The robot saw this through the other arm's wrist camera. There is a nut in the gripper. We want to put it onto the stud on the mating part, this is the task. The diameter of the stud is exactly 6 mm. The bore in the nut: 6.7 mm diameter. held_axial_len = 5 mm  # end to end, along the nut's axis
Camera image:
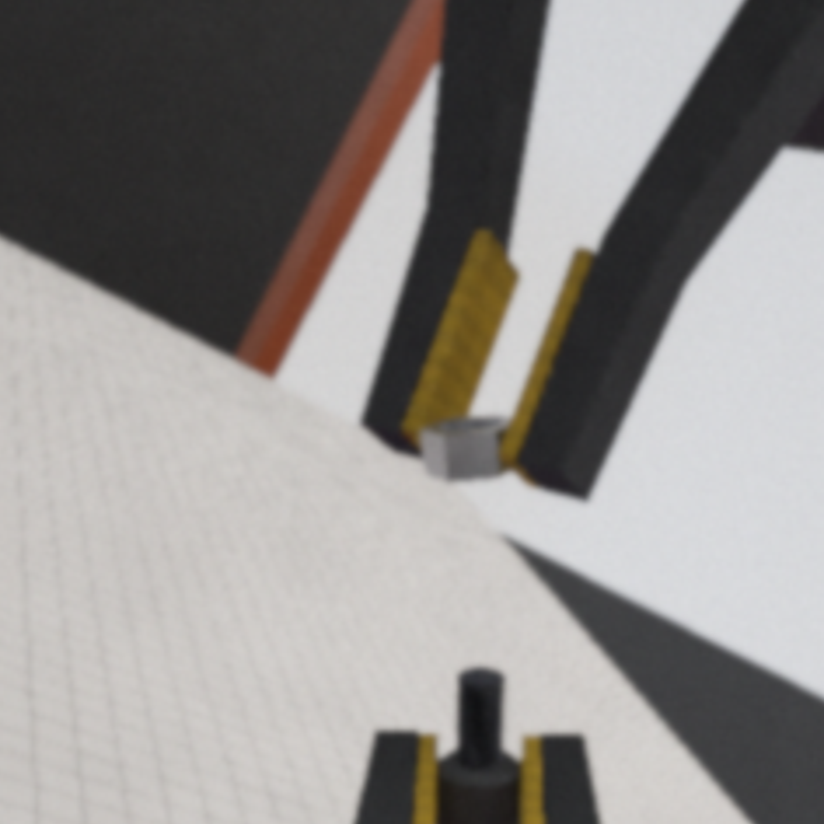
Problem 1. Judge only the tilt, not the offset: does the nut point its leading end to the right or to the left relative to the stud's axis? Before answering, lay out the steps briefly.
Leading end at [474, 471]
10 mm back along its center line: [466, 378]
If it were straight, that would be at [476, 377]
The difference has a component of 10.2 px to the left
At about 9.36 px/mm, that's 10.2 / 9.36 = 1.1 mm
Its back end leans asin(1.1 / 10) = 6° that way, so its leading end points to the right
Answer: right

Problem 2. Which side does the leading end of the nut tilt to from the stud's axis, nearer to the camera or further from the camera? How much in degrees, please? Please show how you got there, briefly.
If it were straight, the nut would be seen about 77° from end-on
It's seen about 78° from end-on
Its back end leans 78 - 77 = 1° further from the camera, so its leading end points nearer to the camera
Answer: 1° nearer
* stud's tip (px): [481, 675]
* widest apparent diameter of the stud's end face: 48 px
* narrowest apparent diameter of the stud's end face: 18 px
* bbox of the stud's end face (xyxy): [457, 666, 505, 684]
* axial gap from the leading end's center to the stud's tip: 24.7 mm
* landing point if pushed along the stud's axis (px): [470, 679]
